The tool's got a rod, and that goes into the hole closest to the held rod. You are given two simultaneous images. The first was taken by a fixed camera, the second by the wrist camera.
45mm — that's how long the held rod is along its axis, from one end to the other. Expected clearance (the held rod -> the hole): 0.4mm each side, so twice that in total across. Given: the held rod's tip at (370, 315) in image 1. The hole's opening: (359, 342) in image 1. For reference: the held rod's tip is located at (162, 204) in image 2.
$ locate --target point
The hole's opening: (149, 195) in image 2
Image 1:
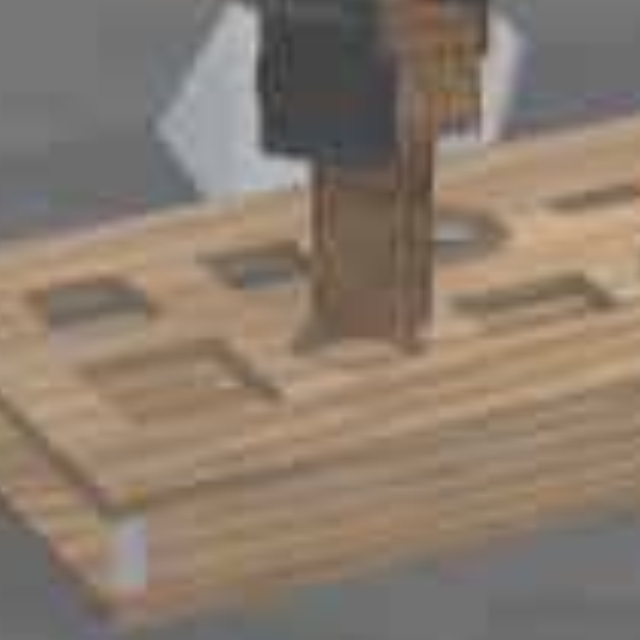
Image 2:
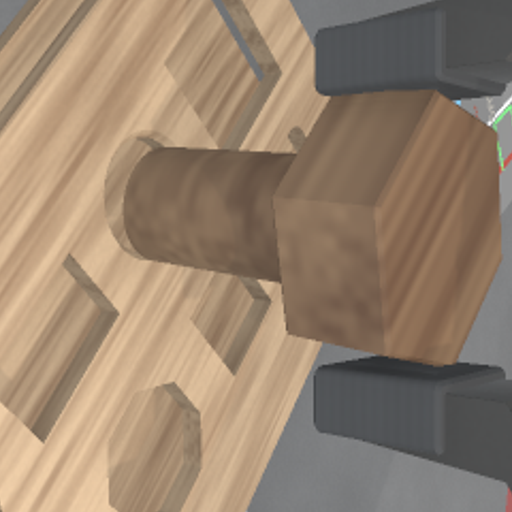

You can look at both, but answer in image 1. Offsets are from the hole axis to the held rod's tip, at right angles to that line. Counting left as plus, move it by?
2 mm
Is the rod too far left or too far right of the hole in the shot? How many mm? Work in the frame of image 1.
Right, 2 mm
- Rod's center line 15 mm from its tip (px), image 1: (371, 217)
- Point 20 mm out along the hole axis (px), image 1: (358, 214)
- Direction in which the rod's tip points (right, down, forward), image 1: [0.00, 0.99, 0.16]
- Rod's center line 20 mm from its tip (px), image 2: (271, 216)
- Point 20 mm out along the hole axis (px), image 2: (254, 194)
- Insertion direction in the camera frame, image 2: [-0.67, -0.02, 0.74]
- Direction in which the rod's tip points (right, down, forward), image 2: [-0.67, -0.10, 0.74]
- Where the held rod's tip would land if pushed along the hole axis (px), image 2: (144, 204)
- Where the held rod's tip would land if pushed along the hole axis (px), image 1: (370, 339)
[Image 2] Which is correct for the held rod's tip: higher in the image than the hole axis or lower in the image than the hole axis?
Lower
